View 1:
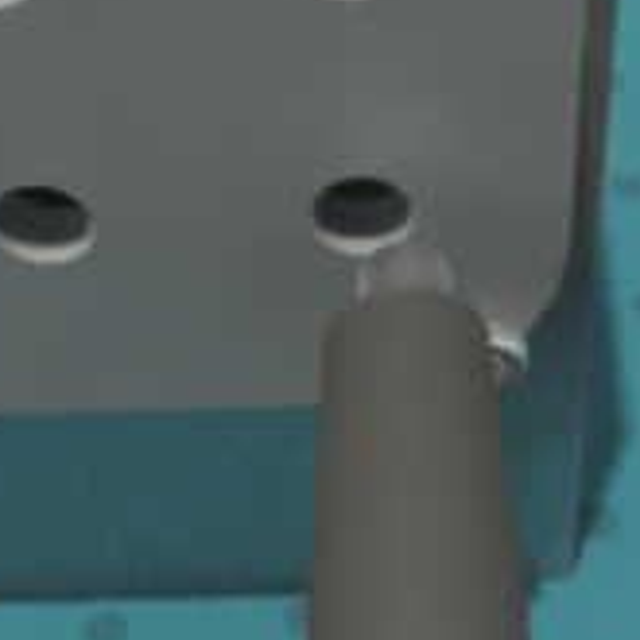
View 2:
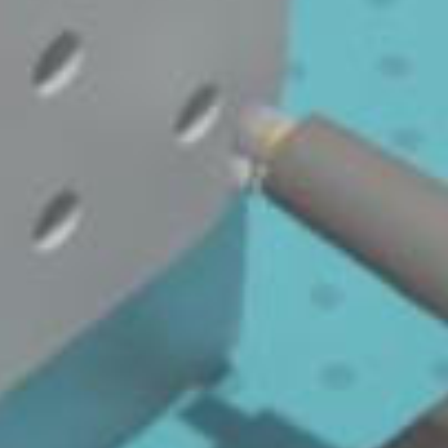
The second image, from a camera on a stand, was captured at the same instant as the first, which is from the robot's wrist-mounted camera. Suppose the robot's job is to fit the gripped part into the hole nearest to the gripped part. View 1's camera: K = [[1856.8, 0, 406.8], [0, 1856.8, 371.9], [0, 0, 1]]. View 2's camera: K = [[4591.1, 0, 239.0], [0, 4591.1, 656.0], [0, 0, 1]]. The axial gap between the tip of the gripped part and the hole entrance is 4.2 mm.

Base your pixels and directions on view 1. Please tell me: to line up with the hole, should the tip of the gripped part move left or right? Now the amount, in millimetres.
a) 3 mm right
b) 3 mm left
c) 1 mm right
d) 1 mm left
b

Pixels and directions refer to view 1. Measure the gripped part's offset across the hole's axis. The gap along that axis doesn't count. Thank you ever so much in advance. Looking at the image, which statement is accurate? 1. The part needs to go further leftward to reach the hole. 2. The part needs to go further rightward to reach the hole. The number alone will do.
1

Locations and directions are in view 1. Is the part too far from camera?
Yes

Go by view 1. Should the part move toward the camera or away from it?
toward

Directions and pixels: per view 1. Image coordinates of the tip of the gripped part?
(404, 272)

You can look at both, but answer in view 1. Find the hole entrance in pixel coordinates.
(362, 216)

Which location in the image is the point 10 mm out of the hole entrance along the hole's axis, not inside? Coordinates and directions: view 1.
(362, 327)

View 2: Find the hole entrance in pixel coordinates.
(198, 113)

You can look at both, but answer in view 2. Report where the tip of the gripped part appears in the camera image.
(246, 127)

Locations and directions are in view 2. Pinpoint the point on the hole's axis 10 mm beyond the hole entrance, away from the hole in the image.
(272, 160)

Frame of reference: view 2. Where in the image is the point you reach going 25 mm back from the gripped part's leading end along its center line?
(436, 246)

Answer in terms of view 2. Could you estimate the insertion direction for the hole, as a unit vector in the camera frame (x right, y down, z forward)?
[-0.75, -0.52, 0.41]

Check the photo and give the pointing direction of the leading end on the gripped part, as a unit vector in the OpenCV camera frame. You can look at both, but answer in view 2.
[-0.76, -0.52, 0.40]

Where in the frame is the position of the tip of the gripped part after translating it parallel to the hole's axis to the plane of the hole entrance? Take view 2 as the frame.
(216, 107)

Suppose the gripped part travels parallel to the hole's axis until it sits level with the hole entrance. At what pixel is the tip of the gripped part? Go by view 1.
(403, 227)

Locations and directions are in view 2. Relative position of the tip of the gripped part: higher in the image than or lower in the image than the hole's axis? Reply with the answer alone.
higher

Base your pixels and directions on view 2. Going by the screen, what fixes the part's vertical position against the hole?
Bring it lower
